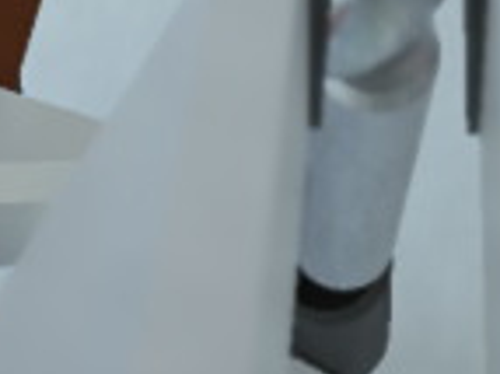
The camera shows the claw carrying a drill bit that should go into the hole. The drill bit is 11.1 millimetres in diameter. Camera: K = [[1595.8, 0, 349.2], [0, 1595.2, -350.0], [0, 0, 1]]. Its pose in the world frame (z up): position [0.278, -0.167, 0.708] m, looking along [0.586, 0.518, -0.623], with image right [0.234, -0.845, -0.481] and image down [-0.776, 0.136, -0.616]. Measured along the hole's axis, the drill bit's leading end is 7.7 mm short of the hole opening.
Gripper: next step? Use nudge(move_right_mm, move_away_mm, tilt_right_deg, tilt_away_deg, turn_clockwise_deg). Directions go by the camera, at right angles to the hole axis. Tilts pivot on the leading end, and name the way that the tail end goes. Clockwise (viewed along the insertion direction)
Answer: nudge(-1.9, 0.5, -4, -2, 0)
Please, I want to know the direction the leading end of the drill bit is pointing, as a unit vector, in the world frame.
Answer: [-0.05, 0.54, -0.84]
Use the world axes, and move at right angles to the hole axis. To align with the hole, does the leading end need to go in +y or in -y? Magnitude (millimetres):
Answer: +y, 1.7 mm
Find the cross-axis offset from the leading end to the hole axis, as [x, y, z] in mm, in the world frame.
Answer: [-0.1, 1.7, 0.9]
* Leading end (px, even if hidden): [342, 239]
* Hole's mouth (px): [326, 257]
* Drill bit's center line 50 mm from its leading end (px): [378, 28]
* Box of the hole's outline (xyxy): [274, 204, 378, 311]
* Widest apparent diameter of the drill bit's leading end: 84 px
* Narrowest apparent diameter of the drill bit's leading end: 82 px
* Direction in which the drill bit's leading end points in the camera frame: [-0.06, 0.63, 0.77]
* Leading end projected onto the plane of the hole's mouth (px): [343, 260]
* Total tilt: 5°
